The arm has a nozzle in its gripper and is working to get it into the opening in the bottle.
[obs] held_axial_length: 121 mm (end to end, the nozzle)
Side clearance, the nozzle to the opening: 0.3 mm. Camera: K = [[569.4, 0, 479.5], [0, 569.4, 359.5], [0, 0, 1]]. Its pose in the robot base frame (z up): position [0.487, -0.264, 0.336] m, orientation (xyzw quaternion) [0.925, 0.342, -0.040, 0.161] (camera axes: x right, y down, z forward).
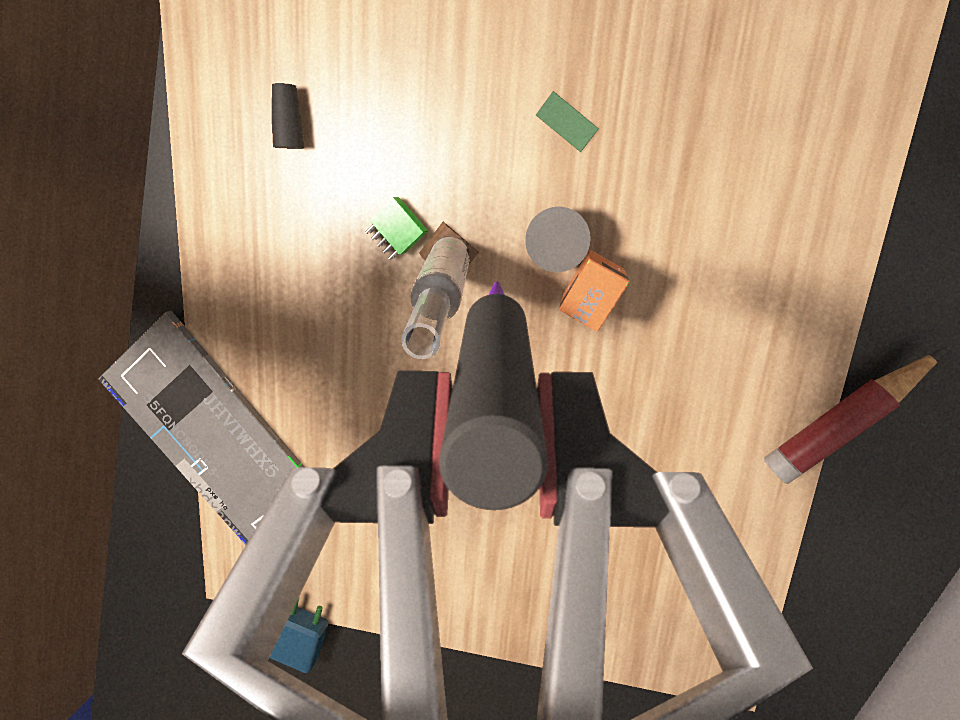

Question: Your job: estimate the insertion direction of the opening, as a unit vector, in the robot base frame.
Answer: [-0.20, 0.00, -0.98]
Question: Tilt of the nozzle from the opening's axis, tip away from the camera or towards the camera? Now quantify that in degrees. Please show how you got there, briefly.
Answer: Tip at x=496, y=284
50 mm back along its center line: x=496, y=327
If it were straight, that would be at x=496, y=334
The difference has a component of 7.4 px towards the camera
At about 3.51 px/mm, that's 7.4 / 3.51 = 2.1 mm
Its back end leans asin(2.1 / 50) = 2° that way, so its tip points away from the camera
Final answer: Away, 2°
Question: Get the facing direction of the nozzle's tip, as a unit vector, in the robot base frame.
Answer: [-0.17, -0.03, -0.99]
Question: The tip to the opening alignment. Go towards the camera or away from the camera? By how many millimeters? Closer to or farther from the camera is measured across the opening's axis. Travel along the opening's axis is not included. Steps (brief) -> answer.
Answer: Tip at x=496, y=284, opening at x=420, y=341
Gap along the axis ≈ 0.2 mm
Pushed straight in, it lands at x=496, y=284
Its miss has a component of 71.4 px towards the camera
Scale that way ≈ 2.65 px/mm
Offset = 71.4 / 2.65 = 26.9 mm
Final answer: Away, 26.9 mm
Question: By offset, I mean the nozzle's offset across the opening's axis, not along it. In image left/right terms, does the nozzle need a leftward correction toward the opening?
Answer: Yes
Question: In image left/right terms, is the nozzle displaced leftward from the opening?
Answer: No
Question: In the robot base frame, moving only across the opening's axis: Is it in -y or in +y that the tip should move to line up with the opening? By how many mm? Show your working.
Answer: Move right ≈ -22.6 mm, along [0.88, 0.44, -0.18]
Move away from the camera ≈ 27.0 mm, along [0.44, -0.90, -0.09]
y: -22.6 × 0.44 + 27.0 × -0.9 = -34.2 mm
Final answer: -y, 34.2 mm
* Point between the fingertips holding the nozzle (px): x=494, y=383
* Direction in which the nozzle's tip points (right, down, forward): [0.03, -0.35, 0.94]
